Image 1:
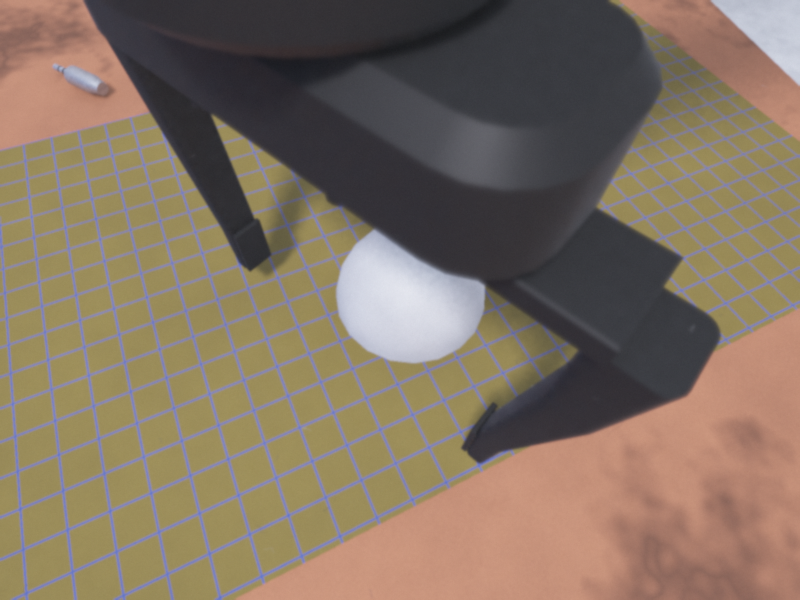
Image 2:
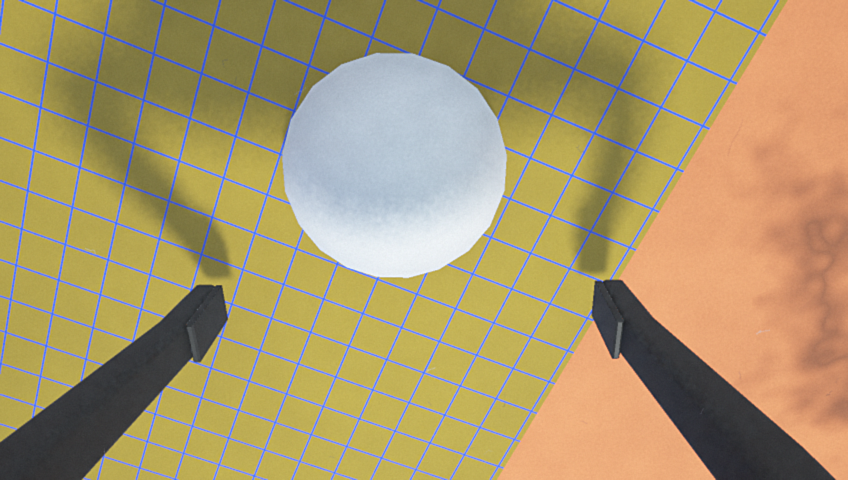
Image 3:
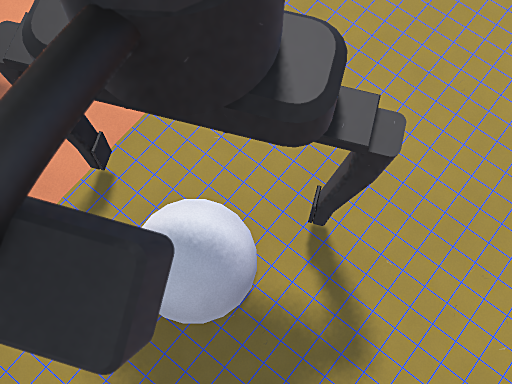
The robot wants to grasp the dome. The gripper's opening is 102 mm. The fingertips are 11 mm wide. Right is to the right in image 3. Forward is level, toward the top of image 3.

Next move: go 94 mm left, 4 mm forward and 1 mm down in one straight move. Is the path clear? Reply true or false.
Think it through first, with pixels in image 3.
Path of the gripper's tip: (208, 186) to (16, 177)
Height above the table: 13 mm to 12 mm
After 34 mm, a finger hits the dome at (236, 218).
Answer: false
